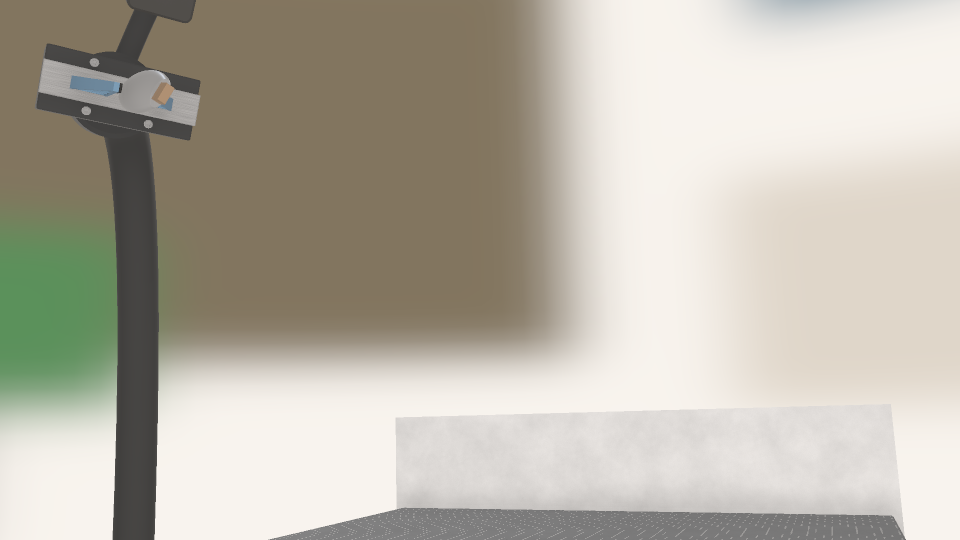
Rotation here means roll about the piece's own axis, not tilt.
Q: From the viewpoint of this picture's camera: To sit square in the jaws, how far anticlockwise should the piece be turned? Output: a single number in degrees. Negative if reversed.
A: 21
